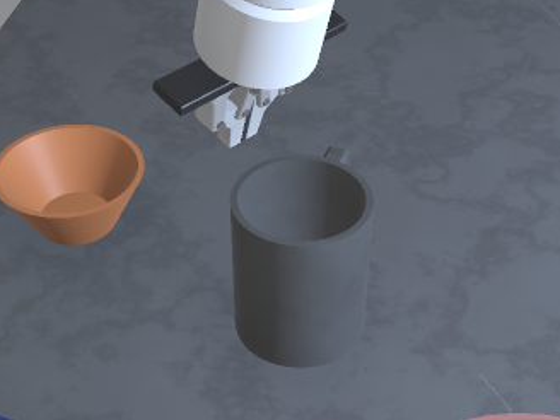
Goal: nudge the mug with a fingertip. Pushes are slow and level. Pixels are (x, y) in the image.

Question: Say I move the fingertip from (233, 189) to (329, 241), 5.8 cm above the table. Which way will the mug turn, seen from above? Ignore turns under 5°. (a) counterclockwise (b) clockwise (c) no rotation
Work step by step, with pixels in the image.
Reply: In the image, it goes mostly right.
The center of mass is at (304, 262). Projected to the push's height, it's at (305, 230).
The push's line passes through the center of mass.
Pushing right, through the center of mass, slides it with almost no turn.
Answer: c
